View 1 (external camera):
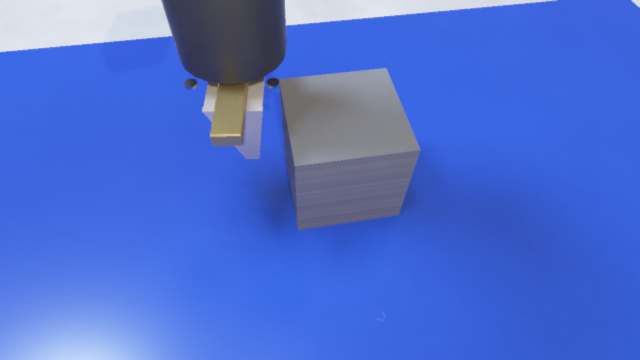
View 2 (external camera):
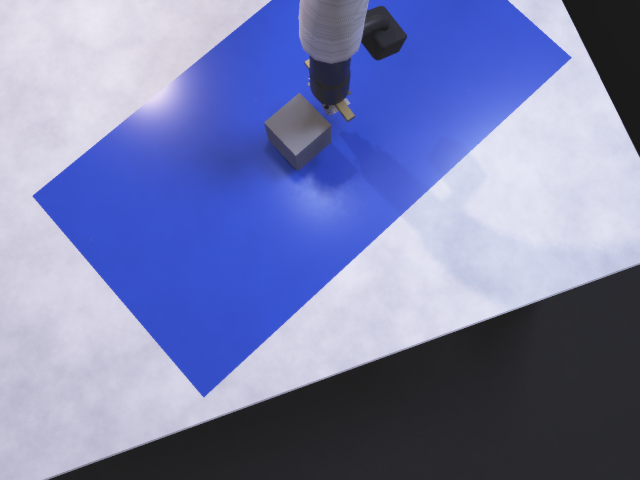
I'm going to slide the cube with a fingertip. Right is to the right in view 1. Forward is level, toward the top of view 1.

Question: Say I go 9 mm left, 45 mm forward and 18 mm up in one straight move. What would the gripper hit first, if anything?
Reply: Nothing
